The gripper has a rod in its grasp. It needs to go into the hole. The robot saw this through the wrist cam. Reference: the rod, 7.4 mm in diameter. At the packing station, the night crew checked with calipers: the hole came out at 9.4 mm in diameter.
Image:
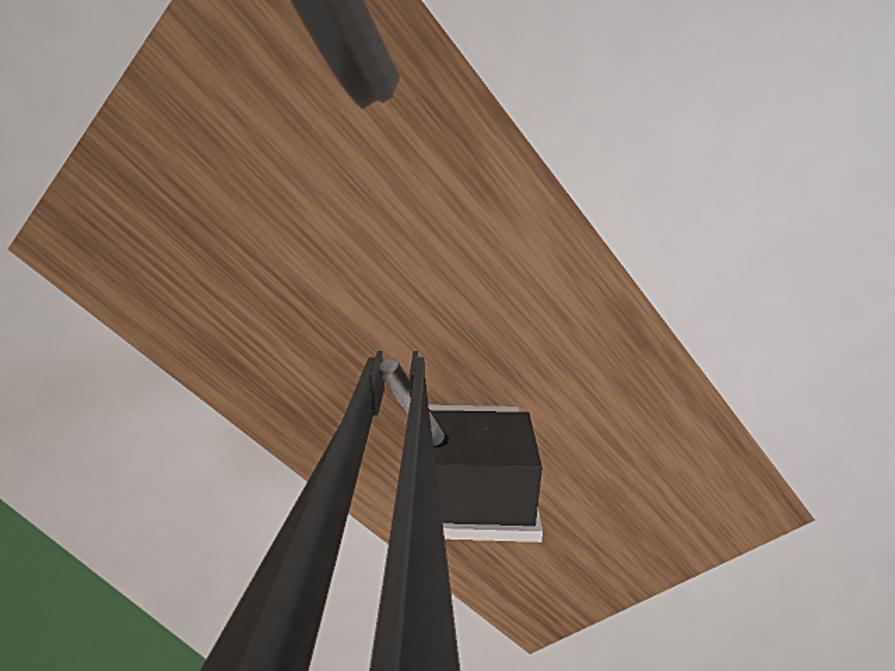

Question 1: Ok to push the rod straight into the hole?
Not yet. Swing the rod's rear end 20° right and 19° away from the camera, pivoting on its tip. Shift the rod 2 mm away from the camera. Then slide it straight in.

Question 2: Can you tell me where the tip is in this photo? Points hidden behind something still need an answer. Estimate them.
[436, 439]

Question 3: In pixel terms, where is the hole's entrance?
[436, 439]

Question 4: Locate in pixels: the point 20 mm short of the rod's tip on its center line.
[417, 410]

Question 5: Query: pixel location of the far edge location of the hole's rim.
[436, 432]

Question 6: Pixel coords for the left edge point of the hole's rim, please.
[425, 439]

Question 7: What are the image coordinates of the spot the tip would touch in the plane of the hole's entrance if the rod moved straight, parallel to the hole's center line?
[436, 441]
